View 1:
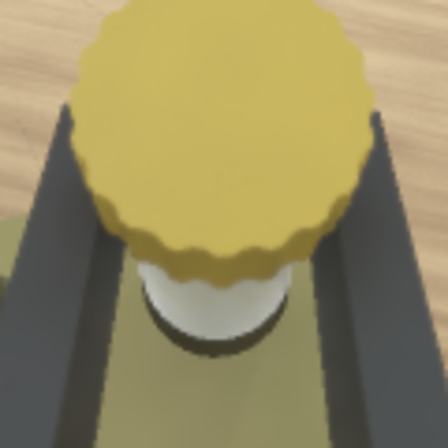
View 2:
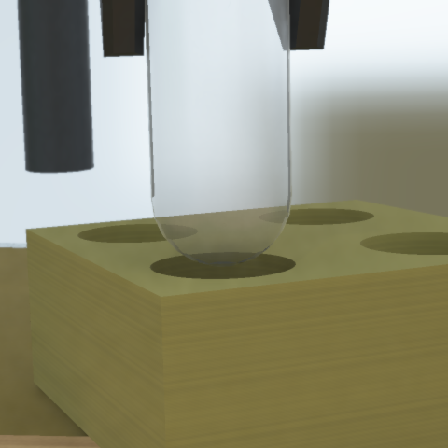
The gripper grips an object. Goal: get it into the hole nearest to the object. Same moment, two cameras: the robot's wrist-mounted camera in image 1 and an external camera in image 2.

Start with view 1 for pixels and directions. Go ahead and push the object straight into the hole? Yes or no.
Yes. It's lined up and straight, so slide it straight in.
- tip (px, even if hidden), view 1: (215, 273)
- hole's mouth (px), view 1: (216, 275)
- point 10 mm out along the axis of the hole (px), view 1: (216, 261)
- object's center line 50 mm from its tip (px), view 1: (219, 183)
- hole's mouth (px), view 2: (222, 264)
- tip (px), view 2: (222, 264)
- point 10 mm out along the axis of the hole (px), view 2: (221, 210)
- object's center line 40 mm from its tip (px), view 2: (217, 41)
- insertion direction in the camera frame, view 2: [0.04, 0.99, 0.16]
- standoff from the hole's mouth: 0.2 mm
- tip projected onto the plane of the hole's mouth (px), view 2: (222, 265)
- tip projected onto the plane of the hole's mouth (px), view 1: (215, 273)
